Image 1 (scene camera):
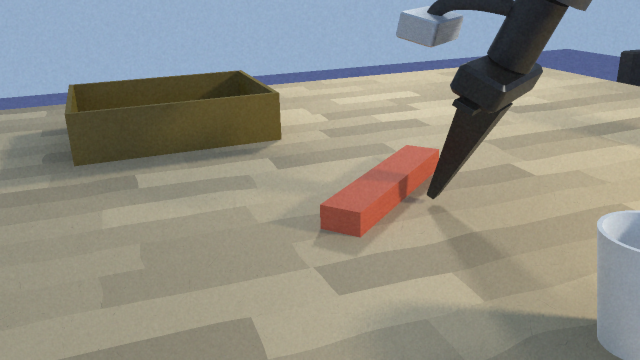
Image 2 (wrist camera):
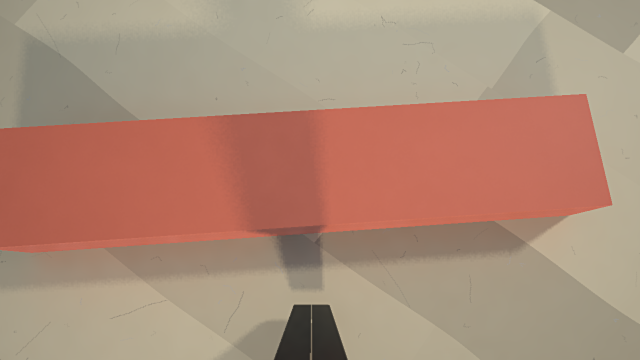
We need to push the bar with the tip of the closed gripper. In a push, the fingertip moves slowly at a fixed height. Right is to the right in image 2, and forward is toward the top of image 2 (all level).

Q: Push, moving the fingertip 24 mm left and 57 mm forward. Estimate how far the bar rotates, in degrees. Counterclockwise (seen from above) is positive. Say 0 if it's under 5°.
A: -16
